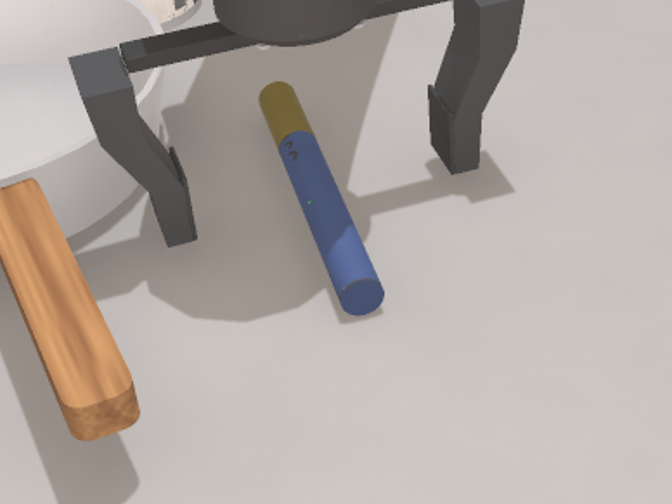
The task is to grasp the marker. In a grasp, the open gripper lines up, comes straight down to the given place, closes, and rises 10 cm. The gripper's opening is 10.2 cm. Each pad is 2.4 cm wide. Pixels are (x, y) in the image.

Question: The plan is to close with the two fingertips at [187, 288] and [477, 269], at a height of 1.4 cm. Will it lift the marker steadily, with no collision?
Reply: No
